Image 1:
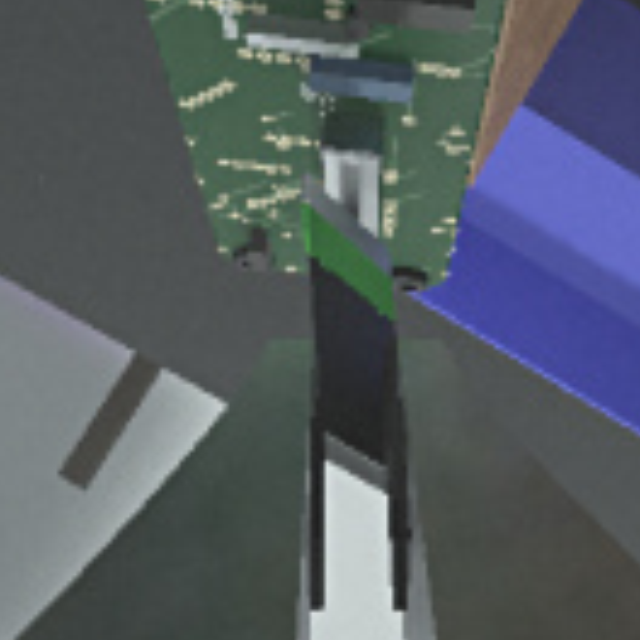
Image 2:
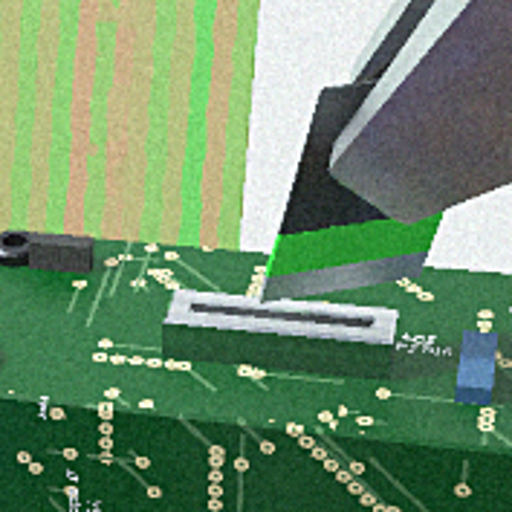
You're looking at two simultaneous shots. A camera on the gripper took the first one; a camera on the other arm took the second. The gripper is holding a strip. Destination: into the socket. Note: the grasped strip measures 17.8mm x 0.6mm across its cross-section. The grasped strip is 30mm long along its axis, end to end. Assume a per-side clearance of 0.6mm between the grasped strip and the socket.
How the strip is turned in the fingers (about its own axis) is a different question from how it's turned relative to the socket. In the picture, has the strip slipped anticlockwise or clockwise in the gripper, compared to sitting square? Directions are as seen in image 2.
anticlockwise
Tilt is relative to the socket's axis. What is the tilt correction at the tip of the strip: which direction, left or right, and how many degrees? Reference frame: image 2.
Right, 10°
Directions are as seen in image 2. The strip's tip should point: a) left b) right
b
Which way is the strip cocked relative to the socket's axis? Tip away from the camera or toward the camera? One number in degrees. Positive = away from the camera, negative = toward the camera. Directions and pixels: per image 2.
14
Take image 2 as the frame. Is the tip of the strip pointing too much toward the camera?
No
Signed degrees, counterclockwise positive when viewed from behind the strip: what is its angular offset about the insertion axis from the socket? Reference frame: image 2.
+31
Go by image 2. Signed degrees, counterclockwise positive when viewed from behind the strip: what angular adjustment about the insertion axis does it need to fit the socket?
-31
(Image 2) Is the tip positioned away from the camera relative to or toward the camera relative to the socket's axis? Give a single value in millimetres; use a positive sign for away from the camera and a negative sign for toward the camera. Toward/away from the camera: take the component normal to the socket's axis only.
-1
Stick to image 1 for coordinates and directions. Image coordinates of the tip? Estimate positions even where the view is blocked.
(346, 213)
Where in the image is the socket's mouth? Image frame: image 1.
(350, 202)
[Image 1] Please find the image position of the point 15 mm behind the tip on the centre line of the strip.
(357, 331)
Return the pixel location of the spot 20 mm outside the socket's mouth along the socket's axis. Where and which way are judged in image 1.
(323, 366)
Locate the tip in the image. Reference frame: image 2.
(339, 287)
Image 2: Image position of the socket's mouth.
(279, 313)
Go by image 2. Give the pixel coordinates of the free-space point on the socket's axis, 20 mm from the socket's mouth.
(287, 147)
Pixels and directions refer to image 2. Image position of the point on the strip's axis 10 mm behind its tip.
(361, 221)
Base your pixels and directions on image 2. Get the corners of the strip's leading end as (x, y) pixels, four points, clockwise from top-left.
(258, 299), (416, 272), (418, 277), (260, 303)
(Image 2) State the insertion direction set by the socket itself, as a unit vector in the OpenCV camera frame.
[0.11, 0.82, 0.56]
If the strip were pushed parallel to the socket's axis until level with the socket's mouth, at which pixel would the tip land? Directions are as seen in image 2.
(336, 320)
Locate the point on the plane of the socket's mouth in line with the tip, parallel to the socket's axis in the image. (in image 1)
(351, 180)
